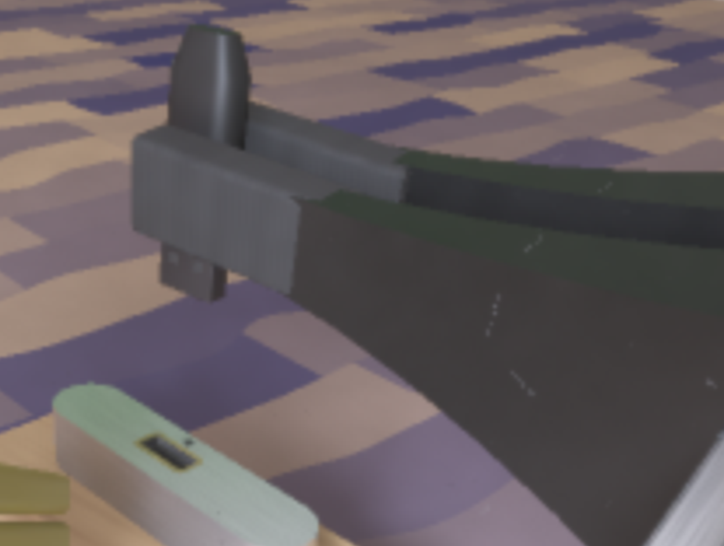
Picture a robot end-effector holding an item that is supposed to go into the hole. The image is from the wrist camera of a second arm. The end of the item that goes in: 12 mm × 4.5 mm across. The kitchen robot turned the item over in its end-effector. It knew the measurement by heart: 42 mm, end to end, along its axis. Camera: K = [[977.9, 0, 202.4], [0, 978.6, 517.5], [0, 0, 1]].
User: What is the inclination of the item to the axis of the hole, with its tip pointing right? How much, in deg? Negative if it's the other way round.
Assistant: -3.0
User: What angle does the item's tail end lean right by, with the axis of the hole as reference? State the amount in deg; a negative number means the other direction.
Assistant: 3.0
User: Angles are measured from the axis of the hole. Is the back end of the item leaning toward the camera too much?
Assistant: No
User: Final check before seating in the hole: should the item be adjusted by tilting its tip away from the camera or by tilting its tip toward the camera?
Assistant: It should be adjusted by tilting its tip 2.7° away from the camera.
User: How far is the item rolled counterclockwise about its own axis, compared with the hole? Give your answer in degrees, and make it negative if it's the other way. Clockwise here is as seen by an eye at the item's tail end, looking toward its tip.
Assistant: 8.7
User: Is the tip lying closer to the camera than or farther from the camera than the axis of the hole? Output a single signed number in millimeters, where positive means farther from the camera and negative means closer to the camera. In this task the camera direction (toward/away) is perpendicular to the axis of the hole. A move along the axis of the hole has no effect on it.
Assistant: 3
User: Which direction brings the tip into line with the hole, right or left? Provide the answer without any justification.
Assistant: Left
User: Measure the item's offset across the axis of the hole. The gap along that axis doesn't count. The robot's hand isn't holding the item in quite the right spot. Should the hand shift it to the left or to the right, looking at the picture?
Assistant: It should shift it to the left.
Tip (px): x=191, y=290
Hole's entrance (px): x=168, y=452
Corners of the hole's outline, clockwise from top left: x=138, y=443, x=157, y=434, x=199, y=461, x=179, y=470
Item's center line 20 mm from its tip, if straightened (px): x=195, y=177
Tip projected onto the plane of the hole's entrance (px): x=186, y=445
